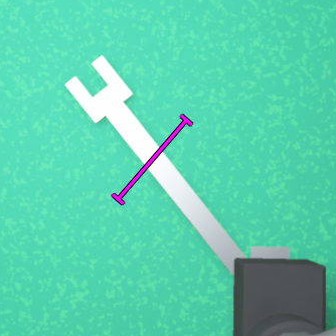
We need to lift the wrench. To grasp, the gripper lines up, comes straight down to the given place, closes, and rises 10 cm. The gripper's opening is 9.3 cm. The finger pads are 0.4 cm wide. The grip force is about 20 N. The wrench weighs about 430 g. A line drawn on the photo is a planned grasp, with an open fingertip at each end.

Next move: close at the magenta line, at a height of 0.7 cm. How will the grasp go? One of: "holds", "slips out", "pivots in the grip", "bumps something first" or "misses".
holds
